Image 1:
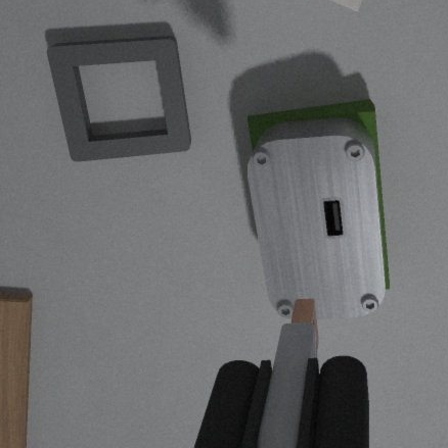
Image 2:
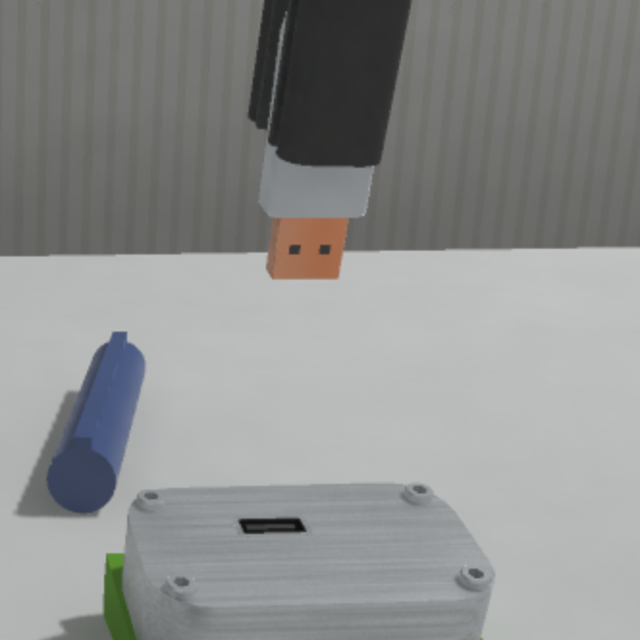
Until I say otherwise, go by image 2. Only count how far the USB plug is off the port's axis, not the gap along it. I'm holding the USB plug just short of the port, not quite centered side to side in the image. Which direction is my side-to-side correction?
Rightward.
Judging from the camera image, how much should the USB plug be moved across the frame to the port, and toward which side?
1.4 mm toward the right
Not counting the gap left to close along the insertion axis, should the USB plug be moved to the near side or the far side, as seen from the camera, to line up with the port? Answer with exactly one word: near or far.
far
